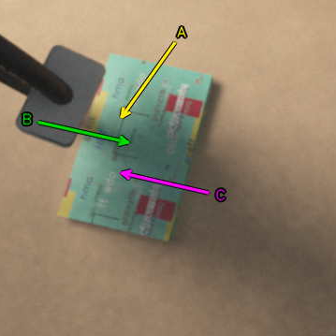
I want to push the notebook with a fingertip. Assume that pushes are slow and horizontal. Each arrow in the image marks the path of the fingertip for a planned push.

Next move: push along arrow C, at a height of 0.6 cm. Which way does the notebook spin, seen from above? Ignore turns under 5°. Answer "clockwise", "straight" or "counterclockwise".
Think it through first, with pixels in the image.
The push goes from (207, 192) to (122, 173).
In the image, it goes mostly left.
The center of mass is at (139, 143).
The push's line passes below the center of mass.
Pushing left, below the center of mass, turns it clockwise.
Answer: clockwise
